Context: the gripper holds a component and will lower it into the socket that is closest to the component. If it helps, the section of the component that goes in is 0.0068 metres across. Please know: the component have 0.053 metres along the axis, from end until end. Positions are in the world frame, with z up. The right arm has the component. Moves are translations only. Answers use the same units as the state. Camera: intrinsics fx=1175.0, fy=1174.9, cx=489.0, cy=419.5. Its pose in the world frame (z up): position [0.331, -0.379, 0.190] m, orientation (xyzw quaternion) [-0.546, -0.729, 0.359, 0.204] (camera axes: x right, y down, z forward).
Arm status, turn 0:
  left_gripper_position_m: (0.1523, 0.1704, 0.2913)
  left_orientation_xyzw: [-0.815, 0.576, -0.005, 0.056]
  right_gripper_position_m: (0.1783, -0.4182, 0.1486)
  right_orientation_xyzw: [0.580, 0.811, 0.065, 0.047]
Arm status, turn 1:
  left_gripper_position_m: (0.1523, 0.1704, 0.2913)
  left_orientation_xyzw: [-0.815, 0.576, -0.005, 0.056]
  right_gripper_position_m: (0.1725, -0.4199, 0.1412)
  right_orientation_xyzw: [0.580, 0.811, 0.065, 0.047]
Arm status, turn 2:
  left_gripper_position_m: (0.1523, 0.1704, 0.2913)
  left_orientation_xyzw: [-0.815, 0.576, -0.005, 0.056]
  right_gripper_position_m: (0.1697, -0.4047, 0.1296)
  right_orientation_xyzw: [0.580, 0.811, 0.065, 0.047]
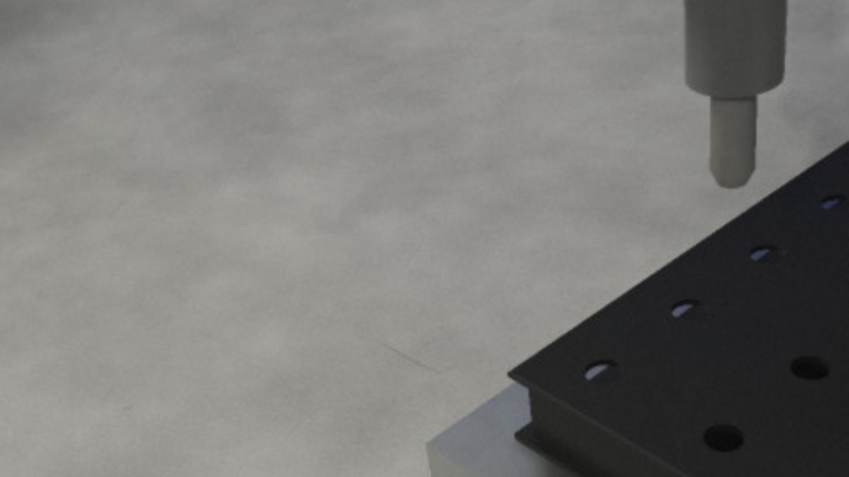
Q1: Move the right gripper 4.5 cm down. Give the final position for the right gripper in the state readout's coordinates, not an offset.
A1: (0.1697, -0.4047, 0.0846)
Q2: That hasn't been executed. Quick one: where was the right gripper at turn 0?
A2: (0.1783, -0.4182, 0.1486)
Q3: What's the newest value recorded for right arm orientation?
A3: [0.580, 0.811, 0.065, 0.047]
